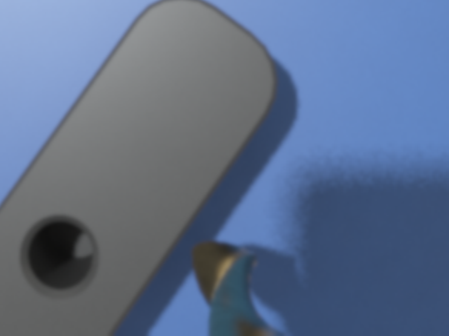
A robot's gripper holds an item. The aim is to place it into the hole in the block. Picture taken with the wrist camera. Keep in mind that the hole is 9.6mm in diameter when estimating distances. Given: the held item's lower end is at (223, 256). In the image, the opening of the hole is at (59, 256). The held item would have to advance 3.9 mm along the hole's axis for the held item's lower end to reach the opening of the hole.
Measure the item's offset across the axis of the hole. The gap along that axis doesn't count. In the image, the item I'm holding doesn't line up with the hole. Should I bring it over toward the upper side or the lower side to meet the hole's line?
lower
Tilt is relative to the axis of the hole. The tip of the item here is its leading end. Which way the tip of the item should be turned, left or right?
It should be turned to the right.
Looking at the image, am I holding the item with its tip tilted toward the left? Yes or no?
Yes
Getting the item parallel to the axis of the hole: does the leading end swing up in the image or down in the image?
Down
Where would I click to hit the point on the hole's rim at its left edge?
(26, 256)
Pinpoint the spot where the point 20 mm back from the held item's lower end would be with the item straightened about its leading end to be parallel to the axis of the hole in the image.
(228, 295)
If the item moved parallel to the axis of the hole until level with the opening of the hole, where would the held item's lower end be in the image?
(222, 249)
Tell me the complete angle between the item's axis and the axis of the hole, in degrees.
11 degrees
